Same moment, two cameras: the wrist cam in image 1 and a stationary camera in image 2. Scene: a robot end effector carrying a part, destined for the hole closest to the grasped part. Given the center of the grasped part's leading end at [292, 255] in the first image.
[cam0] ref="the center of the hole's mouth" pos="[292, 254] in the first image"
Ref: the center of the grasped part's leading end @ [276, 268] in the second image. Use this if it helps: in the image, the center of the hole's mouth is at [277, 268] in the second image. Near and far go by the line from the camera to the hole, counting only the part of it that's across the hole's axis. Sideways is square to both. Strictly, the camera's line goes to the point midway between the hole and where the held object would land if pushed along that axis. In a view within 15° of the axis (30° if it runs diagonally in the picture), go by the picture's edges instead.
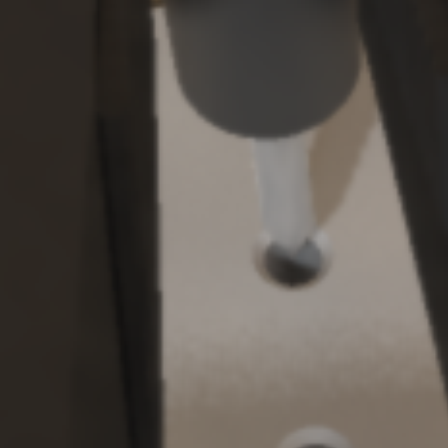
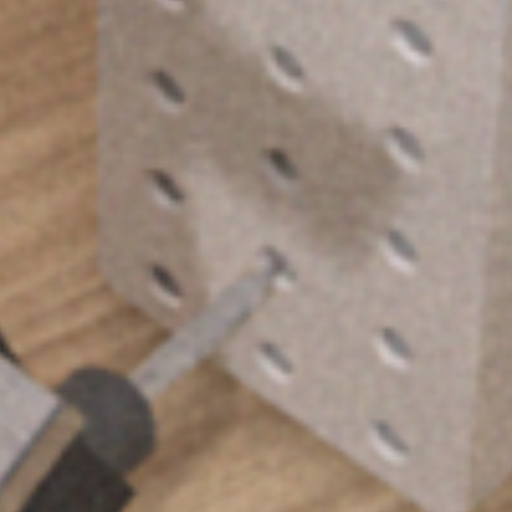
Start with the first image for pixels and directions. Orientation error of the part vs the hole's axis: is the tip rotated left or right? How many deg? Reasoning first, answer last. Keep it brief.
Tip at [292, 255]
30 mm back along its center line: [265, 40]
If it were straight, that would be at [280, 16]
The difference has a component of 15.9 px left
At about 15.27 px/mm, that's 15.9 / 15.27 = 1.0 mm
Its back end leans asin(1.0 / 30) = 2° that way, so its tip points right
Answer: right, 2°
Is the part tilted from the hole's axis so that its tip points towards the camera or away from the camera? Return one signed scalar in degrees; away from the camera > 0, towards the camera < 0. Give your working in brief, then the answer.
If it were straight, the part would be seen about 30° from end-on
It's seen about 27° from end-on
Its back end leans 30 - 27 = 3° towards the camera, so its tip points away from the camera
Answer: 3
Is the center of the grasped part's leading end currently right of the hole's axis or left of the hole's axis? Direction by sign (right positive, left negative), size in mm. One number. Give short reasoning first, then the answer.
Tip at [292, 255], hole at [292, 254]
Gap along the axis ≈ 0.2 mm
Pushed straight in, it lands at [292, 257]
Its miss has a component of 0.2 px left
Scale that way ≈ 13.21 px/mm
Offset = 0.2 / 13.21 = 0.0 mm
Answer: 0.0
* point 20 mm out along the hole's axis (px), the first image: [285, 102]
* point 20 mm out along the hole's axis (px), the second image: [156, 374]
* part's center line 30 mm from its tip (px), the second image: [101, 422]
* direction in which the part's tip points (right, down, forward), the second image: [0.63, -0.56, 0.54]
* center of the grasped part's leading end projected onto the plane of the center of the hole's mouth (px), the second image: [277, 267]
